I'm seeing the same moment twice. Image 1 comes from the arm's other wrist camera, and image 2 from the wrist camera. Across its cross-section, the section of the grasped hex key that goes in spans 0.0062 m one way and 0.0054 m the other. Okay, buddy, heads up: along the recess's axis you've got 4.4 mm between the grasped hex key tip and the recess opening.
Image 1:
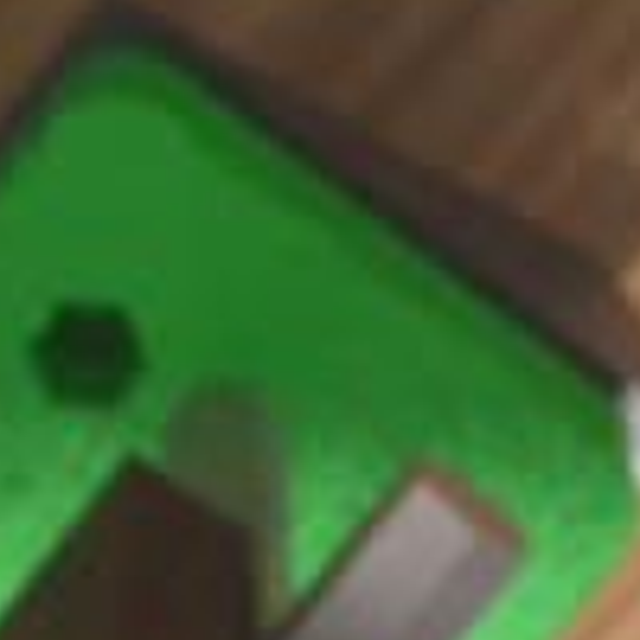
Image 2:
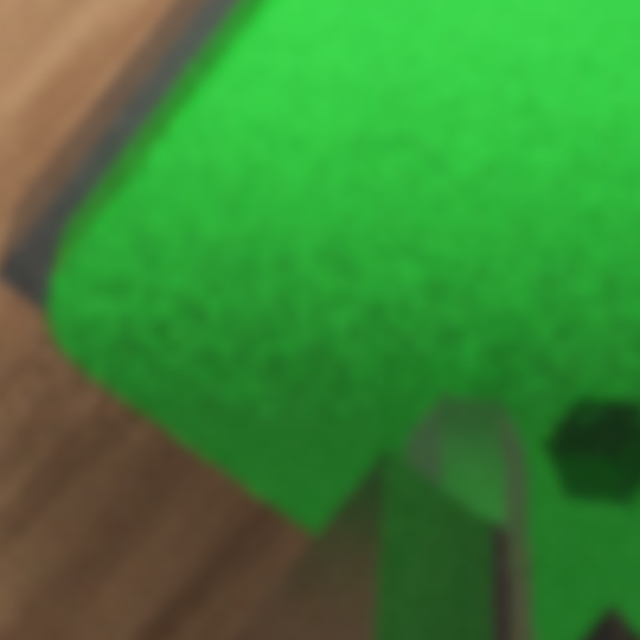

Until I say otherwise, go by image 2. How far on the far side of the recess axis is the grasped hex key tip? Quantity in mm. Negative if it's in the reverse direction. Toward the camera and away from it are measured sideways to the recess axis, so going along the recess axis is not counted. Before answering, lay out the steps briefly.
Image 2: tip at [465, 445], recess at [603, 454]
Image 1: tip at [225, 426], recess at [87, 357]
Let g be the gap along the axis, d the offset away from image 2's camera, and s the offset to the right in image 2
s ≈ -7.0 mm
In image 2 it looks -1.9 mm out along the axis: 0.34 g + 0.94 d + 0.05 s = -1.9
In image 1 it looks 1.9 mm out along the axis: 0.32 g - 0.88 d + 0.35 s = 1.9
Solving: g = 4.5 mm, d = -3.3 mm
=> -3.3
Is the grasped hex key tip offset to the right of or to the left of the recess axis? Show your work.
Tip at [465, 445], recess at [603, 454]
Gap along the axis ≈ 4.4 mm
Pushed straight in, it lands at [462, 417]
Its miss has a component of 132.6 px left
Scale that way ≈ 18.98 px/mm
Offset = 132.6 / 18.98 = 7.0 mm
=> left
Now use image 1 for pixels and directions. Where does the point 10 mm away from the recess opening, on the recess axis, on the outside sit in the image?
[72, 421]
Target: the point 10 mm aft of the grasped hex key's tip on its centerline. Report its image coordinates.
[225, 494]
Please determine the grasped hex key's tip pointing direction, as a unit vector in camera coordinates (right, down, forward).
[0.00, -0.17, 0.98]
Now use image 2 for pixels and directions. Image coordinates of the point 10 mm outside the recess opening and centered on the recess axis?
[617, 521]
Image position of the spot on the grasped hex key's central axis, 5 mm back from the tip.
[465, 479]
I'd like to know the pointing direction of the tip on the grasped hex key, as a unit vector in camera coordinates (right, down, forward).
[0.00, -0.17, 0.98]
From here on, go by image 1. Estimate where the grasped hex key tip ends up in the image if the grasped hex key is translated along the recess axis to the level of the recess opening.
[228, 397]
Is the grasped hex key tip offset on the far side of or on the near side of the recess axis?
far side
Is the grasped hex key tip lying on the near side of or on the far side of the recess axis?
far side
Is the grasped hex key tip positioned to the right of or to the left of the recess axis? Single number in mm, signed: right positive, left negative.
7.7
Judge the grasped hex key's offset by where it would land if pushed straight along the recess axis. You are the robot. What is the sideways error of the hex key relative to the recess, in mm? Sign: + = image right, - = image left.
+7.7 mm
